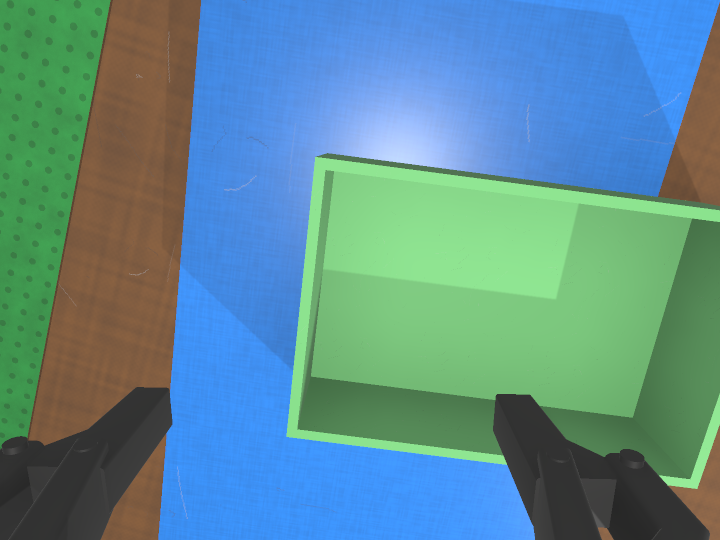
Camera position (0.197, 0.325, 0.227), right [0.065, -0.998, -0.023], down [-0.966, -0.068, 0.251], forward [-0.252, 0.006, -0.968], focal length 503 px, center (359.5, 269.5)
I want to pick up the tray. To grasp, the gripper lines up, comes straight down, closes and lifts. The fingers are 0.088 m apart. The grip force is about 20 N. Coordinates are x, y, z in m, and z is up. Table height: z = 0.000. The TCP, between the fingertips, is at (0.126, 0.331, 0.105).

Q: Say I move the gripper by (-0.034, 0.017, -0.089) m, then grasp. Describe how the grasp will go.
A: It's held firmly, and lifts cleanly.

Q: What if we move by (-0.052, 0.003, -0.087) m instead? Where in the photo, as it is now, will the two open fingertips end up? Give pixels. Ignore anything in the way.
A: (239, 409) and (428, 413)
